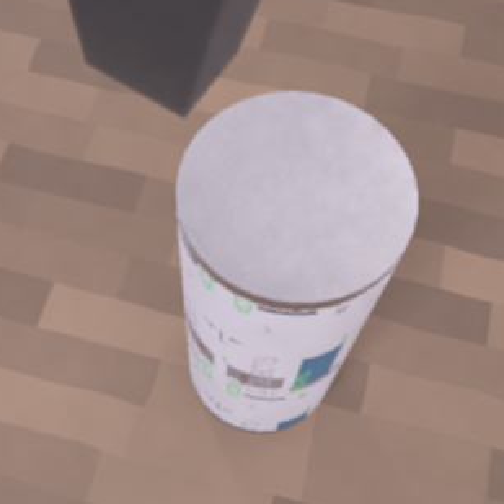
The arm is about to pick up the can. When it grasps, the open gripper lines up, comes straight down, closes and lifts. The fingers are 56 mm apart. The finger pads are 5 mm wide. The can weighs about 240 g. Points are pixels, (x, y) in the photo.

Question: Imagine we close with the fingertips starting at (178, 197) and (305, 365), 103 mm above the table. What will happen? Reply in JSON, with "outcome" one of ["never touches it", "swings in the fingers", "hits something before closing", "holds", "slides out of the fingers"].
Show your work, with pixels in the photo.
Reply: Way in: clear.
The fingers overlap it by 31 mm from their tips.
Width at the pads: 51 mm
Once gripped, the pads press on it about 10° from head-on.
Weight: about 240 g
Center of mass: (273, 300), 14 mm horizontally from the middle of where it's gripped
The pads can hold that.
Answer: {"outcome": "holds"}
